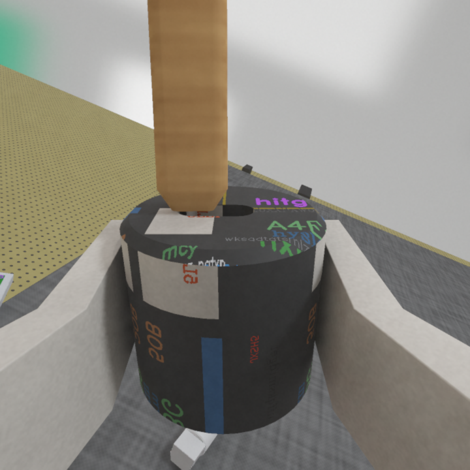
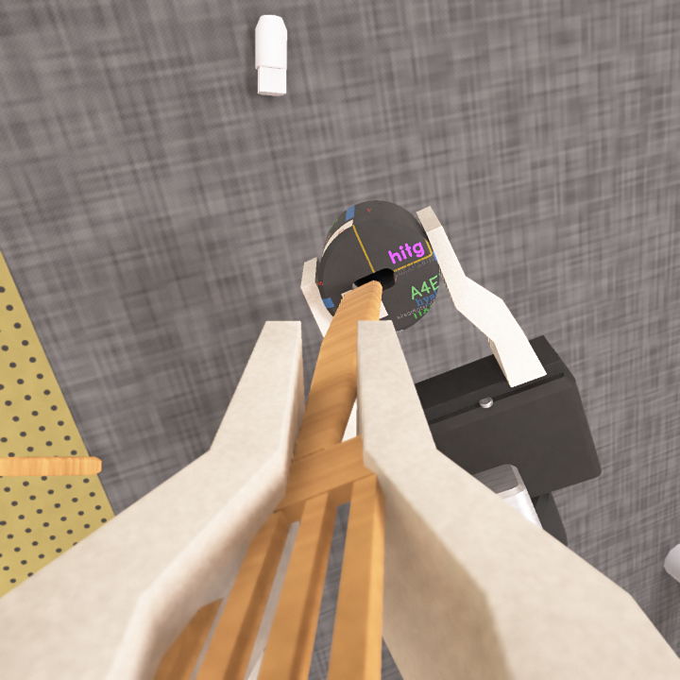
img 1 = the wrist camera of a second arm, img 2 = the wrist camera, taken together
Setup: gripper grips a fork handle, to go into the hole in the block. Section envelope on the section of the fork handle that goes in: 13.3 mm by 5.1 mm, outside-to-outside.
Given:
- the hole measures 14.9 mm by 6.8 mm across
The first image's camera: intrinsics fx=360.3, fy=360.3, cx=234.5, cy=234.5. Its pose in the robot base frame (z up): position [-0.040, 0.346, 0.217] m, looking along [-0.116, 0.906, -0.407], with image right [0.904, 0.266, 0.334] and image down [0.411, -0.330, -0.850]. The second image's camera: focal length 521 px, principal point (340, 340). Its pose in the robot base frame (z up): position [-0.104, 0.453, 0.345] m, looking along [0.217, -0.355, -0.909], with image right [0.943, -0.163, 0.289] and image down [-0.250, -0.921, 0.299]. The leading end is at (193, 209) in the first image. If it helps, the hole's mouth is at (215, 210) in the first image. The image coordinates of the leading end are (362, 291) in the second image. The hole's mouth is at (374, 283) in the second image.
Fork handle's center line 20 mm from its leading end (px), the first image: (190, 98)
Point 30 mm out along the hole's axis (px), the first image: (212, 33)
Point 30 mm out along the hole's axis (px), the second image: (377, 318)
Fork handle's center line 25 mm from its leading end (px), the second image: (357, 309)
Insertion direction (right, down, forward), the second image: [0.03, -0.41, 0.91]
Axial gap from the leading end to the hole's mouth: 0 mm
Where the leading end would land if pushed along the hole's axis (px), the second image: (362, 291)
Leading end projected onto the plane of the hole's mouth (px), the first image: (193, 211)
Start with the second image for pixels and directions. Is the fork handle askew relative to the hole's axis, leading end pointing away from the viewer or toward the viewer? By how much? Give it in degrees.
8.4° away
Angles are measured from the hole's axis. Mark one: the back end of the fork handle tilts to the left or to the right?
left
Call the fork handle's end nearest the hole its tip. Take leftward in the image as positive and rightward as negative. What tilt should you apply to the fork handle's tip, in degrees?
3.1°
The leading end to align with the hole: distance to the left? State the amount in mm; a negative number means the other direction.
-4
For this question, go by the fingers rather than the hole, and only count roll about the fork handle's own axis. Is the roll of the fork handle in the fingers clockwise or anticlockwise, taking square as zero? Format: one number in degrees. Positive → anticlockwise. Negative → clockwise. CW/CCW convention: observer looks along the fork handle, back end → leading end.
26.0
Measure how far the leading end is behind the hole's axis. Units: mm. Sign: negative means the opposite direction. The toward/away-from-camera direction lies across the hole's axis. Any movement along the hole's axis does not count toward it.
2
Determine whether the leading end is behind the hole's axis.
Yes
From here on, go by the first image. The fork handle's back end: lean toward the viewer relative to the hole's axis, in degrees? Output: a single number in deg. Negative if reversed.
-8.9
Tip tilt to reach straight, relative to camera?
8.9° away from the camera.
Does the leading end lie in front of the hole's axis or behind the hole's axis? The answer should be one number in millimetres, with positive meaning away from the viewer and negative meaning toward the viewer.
-1
